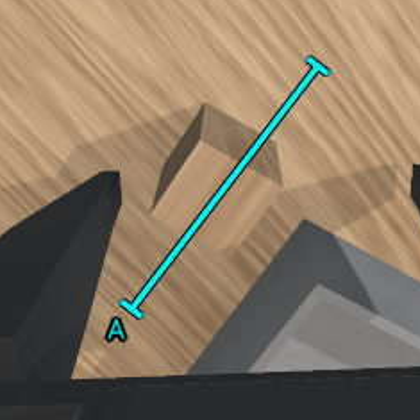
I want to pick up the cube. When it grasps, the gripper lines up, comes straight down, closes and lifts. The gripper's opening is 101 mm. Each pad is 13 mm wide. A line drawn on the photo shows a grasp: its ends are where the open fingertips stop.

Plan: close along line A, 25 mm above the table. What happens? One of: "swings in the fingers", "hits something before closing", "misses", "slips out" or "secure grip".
secure grip
